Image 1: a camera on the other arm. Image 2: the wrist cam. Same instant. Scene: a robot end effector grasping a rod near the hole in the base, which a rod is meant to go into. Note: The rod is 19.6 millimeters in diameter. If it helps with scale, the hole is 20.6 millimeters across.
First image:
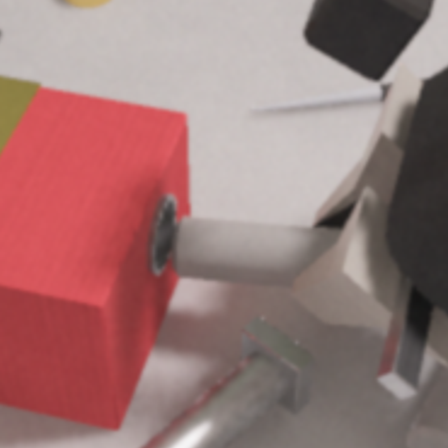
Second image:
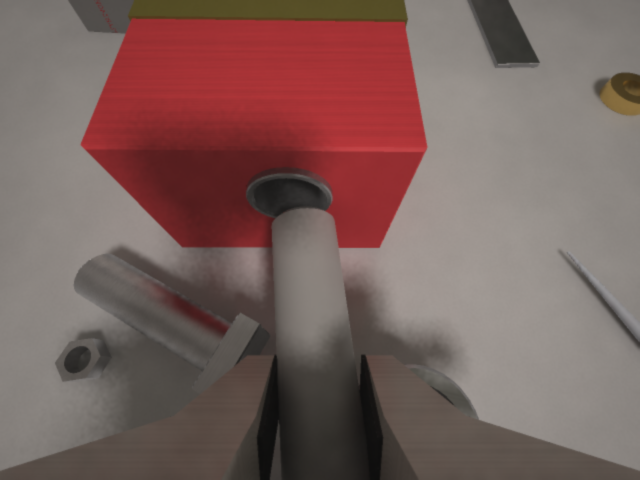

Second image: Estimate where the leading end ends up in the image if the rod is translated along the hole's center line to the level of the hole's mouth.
(303, 214)
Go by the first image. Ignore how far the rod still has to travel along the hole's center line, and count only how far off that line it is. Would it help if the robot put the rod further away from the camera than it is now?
No
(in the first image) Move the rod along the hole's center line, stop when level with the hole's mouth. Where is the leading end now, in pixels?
(170, 245)
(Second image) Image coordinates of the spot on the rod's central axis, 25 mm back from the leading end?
(310, 297)
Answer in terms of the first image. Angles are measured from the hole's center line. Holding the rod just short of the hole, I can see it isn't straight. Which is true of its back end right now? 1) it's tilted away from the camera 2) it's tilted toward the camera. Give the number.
1
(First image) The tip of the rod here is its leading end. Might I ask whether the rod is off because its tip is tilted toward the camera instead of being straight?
Yes
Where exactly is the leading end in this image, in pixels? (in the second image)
(302, 220)
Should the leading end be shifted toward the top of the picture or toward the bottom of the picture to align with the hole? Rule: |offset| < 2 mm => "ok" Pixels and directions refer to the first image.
up
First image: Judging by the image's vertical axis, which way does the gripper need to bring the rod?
Up
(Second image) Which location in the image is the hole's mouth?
(289, 200)
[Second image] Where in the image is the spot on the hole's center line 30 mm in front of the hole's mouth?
(284, 302)
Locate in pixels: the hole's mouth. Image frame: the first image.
(165, 234)
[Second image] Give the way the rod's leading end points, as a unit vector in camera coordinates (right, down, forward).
[-0.10, -0.89, 0.45]
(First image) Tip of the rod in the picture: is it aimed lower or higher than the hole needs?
lower
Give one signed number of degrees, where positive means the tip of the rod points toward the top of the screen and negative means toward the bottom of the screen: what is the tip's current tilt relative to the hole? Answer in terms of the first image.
-6
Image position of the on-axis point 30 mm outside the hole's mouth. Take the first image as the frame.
(259, 253)
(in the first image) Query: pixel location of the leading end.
(176, 246)
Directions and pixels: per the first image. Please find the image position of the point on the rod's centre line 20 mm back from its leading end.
(238, 252)
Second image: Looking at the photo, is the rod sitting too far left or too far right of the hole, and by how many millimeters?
Too far right, 4.2 mm
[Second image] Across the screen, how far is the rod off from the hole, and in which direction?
4.2 mm to the right
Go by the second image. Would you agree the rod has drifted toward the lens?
No
